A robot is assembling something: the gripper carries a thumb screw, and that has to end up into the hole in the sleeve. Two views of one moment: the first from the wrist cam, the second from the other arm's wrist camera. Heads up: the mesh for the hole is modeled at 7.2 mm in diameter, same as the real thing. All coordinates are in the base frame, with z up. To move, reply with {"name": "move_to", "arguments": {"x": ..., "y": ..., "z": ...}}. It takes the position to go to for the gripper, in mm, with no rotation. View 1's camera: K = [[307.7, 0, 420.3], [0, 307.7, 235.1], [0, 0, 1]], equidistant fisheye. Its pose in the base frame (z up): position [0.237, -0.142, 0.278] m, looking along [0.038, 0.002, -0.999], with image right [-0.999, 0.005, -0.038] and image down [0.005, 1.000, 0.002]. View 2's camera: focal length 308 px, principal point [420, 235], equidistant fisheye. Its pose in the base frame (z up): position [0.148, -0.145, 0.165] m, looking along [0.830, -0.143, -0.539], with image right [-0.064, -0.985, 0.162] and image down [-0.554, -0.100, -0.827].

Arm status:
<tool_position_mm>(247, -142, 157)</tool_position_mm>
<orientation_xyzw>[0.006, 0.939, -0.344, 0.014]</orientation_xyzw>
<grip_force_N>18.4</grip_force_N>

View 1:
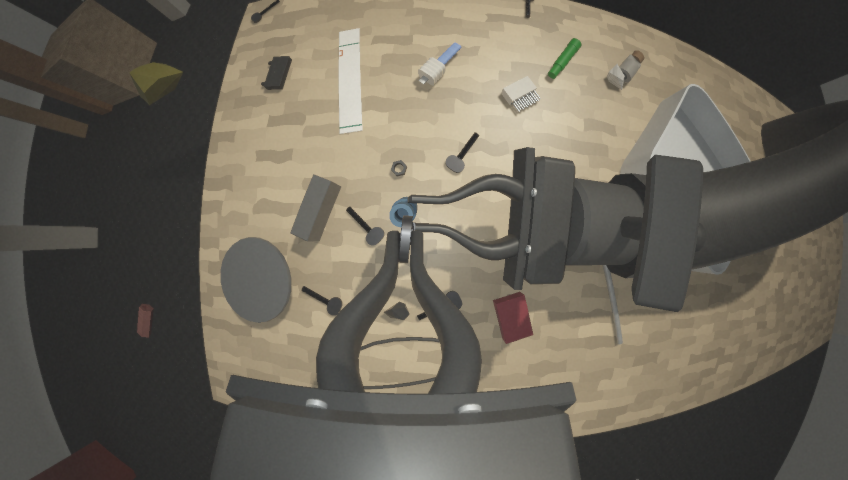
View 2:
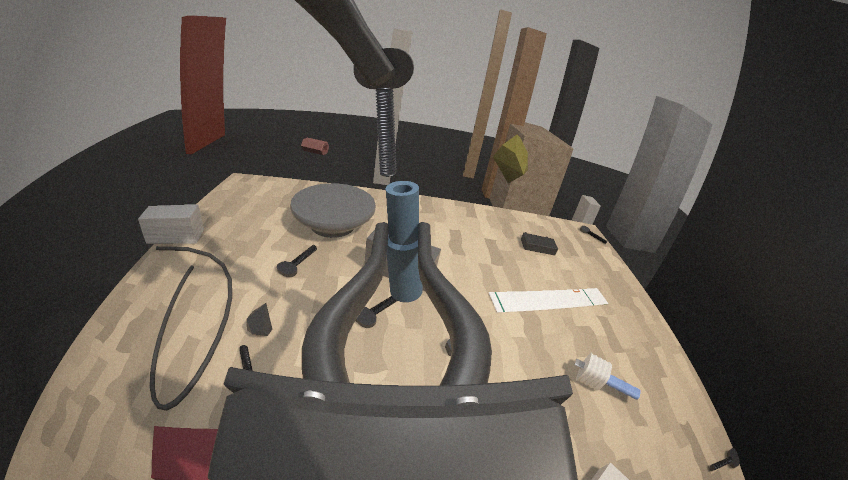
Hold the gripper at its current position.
{"name": "move_to", "arguments": {"x": 247, "y": -142, "z": 157}}
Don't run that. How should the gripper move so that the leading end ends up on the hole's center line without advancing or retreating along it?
{"name": "move_to", "arguments": {"x": 252, "y": -147, "z": 158}}
